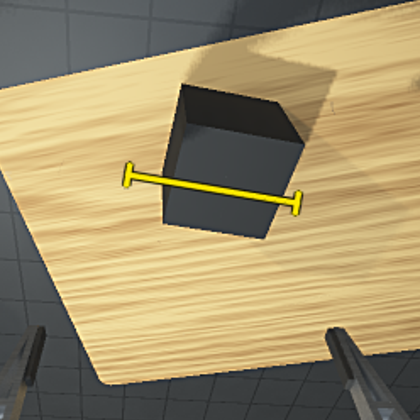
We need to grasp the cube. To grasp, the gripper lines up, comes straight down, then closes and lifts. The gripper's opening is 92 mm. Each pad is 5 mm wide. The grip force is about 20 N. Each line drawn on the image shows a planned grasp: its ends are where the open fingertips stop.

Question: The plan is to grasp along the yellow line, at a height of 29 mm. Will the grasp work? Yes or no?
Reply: Yes
